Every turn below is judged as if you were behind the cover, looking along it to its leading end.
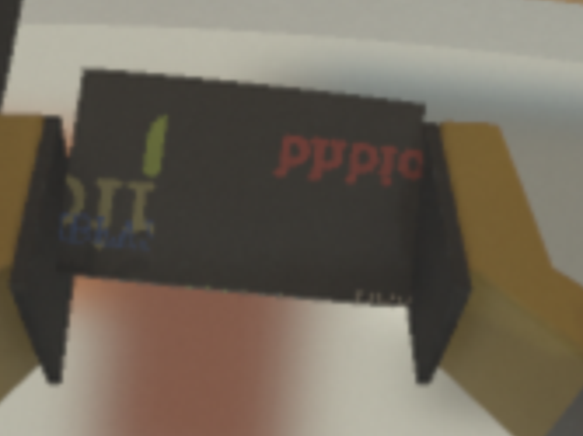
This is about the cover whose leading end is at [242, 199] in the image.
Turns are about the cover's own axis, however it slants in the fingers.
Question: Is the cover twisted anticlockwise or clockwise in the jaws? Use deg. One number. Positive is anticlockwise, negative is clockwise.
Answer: -5

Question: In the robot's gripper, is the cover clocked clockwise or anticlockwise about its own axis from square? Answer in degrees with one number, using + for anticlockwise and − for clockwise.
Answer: -5

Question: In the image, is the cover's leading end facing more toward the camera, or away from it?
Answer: Away
